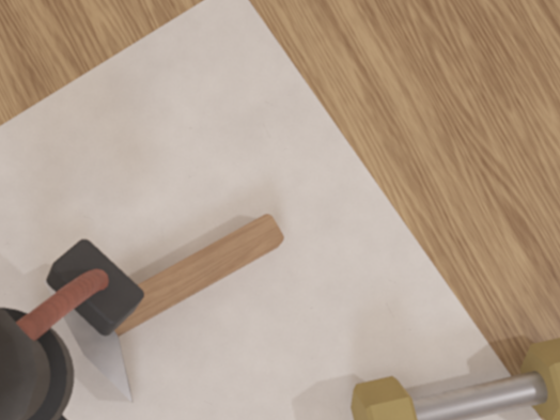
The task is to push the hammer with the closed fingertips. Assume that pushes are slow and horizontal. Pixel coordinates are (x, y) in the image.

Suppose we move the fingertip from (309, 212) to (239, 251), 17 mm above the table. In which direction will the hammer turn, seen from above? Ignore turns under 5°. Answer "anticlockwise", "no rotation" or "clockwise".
no rotation
